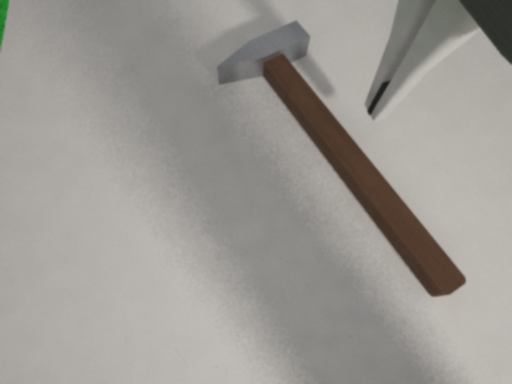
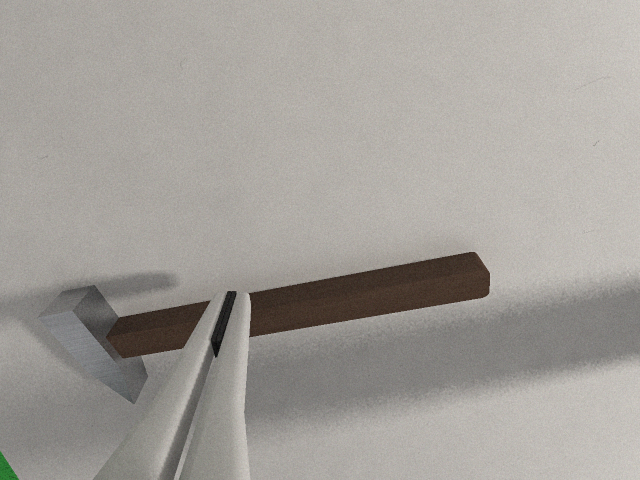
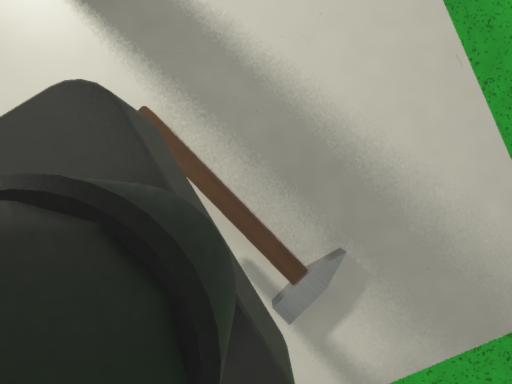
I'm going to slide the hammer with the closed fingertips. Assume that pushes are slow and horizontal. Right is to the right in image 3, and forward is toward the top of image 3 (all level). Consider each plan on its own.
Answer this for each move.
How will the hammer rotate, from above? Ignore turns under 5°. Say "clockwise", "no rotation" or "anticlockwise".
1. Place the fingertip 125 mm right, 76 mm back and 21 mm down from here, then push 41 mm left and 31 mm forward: no rotation
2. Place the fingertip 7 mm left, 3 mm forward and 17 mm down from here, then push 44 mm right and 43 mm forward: clockwise
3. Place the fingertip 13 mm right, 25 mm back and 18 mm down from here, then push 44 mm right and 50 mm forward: clockwise
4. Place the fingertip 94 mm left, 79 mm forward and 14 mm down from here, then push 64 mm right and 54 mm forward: clockwise
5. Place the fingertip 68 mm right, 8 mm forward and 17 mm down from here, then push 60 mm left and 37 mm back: anticlockwise
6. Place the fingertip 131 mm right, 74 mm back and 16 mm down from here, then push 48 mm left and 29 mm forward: no rotation
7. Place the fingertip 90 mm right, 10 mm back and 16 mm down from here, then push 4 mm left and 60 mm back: clockwise
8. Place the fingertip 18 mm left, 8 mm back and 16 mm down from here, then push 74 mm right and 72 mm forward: clockwise
